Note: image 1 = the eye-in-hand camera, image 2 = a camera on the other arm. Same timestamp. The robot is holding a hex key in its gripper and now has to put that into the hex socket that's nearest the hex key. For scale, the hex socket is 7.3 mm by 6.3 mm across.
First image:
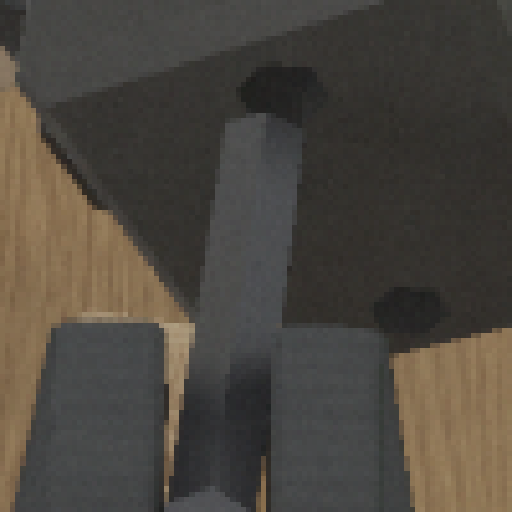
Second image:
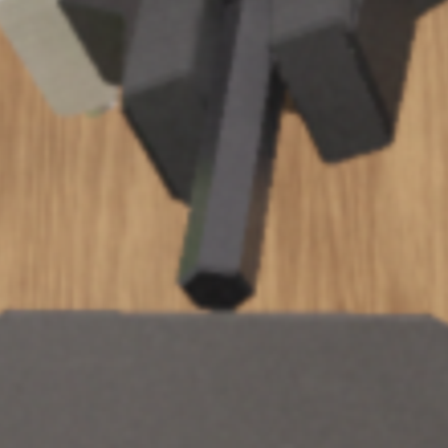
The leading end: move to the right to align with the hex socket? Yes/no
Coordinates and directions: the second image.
no
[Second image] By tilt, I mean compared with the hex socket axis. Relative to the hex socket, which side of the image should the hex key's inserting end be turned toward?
Right
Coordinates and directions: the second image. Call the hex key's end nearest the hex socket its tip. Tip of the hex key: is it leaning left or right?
Left.
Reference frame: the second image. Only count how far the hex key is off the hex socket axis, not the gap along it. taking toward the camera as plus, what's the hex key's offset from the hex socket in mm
+1.3 mm
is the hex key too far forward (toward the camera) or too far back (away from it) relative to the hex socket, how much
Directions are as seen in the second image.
too far forward, 1.3 mm
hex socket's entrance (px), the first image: [283, 96]
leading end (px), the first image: [265, 136]
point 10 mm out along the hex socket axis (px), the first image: [282, 192]
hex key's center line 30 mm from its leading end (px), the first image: [214, 491]
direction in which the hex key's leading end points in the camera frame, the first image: [0.10, -0.84, 0.54]
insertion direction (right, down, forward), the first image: [0.00, -0.79, 0.61]
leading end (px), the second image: [215, 292]
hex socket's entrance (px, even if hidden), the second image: [204, 353]
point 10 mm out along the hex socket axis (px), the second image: [205, 254]
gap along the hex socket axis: 5.1 mm
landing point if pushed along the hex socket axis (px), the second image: [214, 344]
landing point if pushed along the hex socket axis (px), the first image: [266, 88]
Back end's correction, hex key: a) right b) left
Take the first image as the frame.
a
